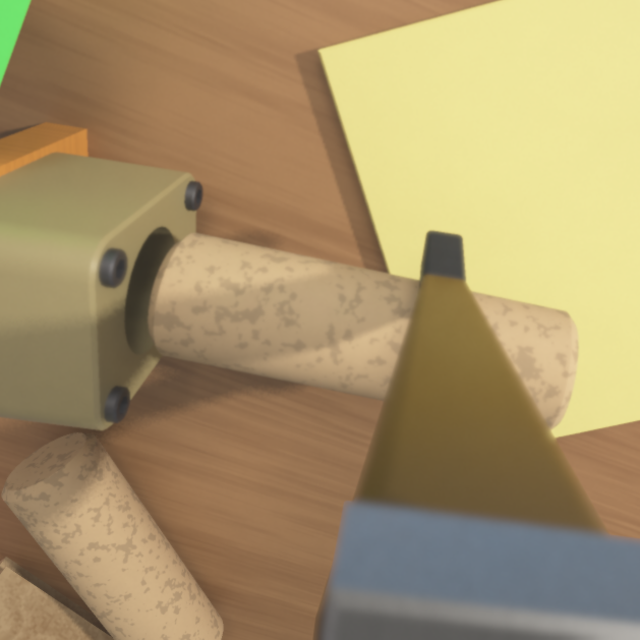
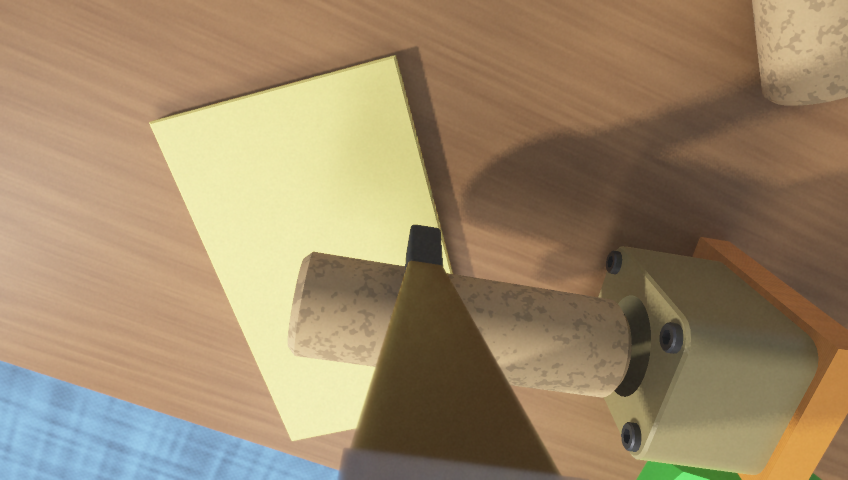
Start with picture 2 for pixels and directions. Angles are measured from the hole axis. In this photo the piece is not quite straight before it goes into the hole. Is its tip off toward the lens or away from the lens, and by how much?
Away from the lens, 4°
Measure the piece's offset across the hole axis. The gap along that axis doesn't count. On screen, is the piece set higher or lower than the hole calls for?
lower
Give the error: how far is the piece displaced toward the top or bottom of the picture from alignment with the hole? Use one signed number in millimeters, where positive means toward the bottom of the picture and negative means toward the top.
+1.4 mm
